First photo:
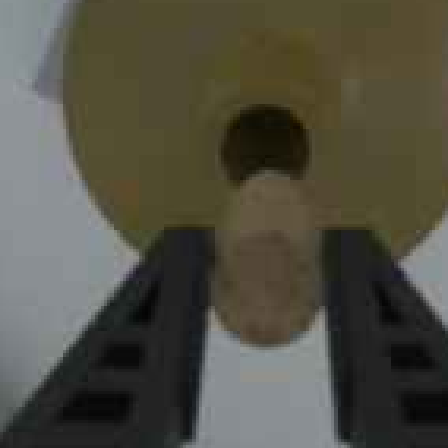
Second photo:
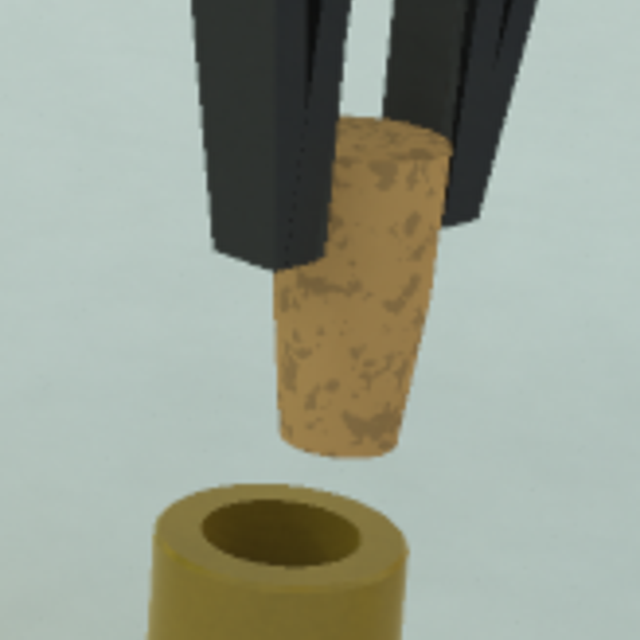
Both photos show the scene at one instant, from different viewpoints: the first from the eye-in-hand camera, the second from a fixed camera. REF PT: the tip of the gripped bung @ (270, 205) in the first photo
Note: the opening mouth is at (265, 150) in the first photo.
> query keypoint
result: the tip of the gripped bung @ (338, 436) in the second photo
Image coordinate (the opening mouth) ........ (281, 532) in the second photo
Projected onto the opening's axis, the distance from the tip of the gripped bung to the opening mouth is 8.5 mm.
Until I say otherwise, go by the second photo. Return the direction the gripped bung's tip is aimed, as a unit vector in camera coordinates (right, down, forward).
[-0.05, 0.96, 0.27]

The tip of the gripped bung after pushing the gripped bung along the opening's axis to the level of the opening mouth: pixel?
(329, 546)

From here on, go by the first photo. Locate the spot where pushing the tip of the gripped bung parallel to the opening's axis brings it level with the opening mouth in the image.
(272, 180)

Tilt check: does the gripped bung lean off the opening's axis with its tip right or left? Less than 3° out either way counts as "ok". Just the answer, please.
ok

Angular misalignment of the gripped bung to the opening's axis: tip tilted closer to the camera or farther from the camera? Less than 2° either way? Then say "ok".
ok

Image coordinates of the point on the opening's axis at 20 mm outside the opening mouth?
(258, 211)

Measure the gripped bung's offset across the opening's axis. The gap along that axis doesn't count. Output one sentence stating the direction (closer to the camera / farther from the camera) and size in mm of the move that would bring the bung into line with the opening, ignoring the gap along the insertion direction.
Move it 3.7 mm closer to the camera.

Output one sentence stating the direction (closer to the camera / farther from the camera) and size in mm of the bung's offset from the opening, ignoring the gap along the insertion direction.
The bung is 3.7 mm farther from the camera.

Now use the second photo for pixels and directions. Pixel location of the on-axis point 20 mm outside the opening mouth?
(300, 272)

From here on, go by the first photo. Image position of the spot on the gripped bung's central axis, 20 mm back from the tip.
(267, 280)

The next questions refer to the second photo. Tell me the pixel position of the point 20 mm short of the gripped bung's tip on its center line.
(362, 167)

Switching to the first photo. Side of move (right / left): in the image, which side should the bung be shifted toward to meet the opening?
Left

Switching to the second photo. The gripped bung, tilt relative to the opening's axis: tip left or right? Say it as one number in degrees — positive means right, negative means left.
-1

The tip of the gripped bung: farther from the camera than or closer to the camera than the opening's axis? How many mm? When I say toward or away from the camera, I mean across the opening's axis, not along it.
Closer, 1.7 mm

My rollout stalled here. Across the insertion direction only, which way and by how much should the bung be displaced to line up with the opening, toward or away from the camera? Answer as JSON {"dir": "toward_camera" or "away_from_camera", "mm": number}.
{"dir": "away_from_camera", "mm": 1.7}

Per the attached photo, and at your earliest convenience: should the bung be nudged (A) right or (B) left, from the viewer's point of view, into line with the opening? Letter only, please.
B
